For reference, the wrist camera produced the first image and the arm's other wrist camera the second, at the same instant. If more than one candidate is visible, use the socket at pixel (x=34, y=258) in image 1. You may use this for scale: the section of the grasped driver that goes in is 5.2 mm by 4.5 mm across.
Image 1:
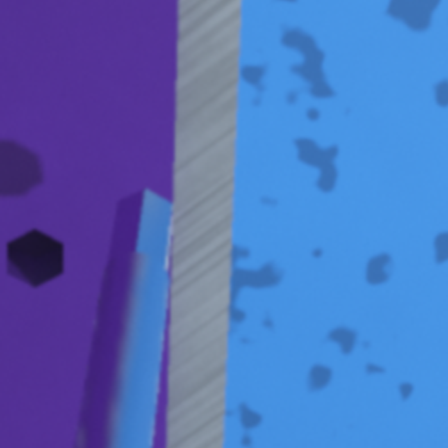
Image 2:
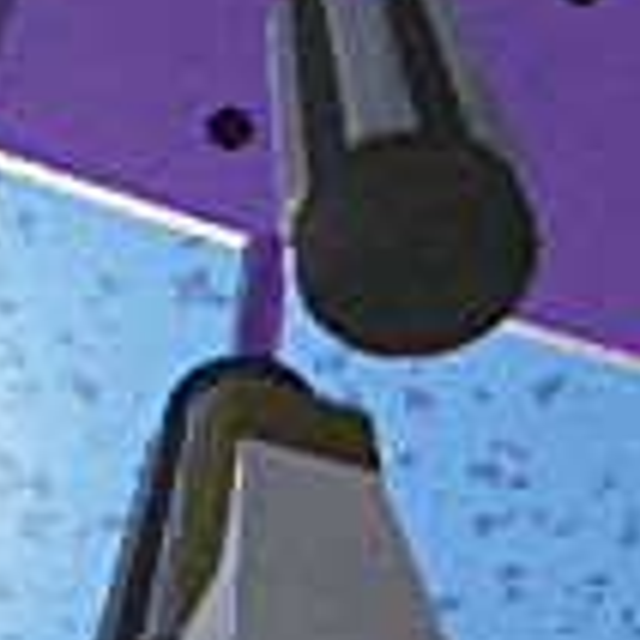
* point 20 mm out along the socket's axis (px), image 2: [229, 217]
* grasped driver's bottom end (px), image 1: [145, 213]
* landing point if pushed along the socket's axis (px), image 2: [264, 218]
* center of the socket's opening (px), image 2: [229, 128]
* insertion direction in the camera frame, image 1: [0.03, -0.35, 0.94]
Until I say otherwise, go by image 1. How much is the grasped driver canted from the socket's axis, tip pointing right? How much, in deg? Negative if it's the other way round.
8
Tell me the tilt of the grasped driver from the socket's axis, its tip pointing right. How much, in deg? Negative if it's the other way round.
8
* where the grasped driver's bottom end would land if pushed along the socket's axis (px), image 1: [139, 178]
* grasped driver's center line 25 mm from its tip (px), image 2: [254, 349]
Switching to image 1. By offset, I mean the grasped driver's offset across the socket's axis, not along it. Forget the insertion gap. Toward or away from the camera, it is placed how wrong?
Too much toward the camera
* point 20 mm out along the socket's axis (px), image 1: [35, 372]
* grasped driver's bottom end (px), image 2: [265, 251]
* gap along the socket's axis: 7.4 mm
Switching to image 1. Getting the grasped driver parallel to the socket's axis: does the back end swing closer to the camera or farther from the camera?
closer
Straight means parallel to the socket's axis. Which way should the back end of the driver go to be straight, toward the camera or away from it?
Toward the camera, by 6°.
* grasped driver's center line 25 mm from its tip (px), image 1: [119, 398]
